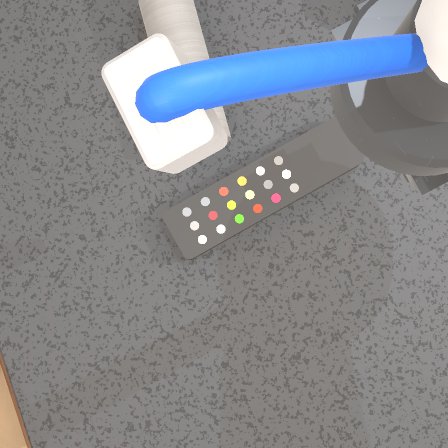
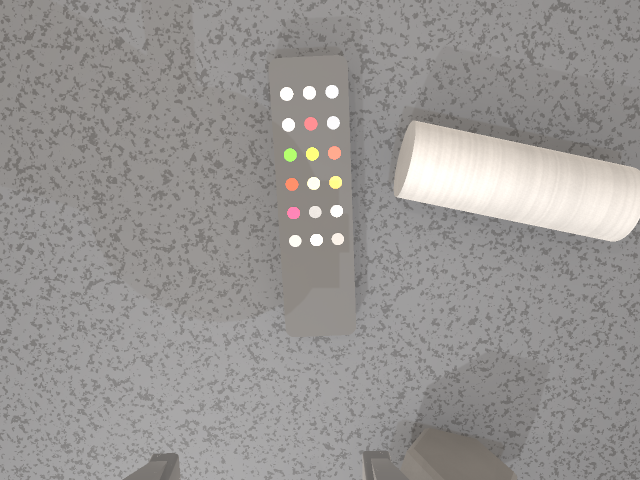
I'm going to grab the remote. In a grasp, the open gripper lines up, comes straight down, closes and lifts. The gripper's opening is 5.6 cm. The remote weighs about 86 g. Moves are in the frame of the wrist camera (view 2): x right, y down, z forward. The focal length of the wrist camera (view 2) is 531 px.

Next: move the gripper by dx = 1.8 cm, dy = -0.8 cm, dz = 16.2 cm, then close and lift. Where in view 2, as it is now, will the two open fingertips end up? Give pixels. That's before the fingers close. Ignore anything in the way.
[279, 347] and [370, 346]

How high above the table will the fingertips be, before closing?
0.5 cm

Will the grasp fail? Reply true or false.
true

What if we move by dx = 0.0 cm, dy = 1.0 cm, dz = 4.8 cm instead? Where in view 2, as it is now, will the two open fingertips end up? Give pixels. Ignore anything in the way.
[212, 450] and [352, 448]

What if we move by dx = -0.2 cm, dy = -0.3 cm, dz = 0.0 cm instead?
[175, 471] and [356, 469]

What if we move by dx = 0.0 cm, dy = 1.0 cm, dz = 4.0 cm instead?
[208, 458] and [354, 456]
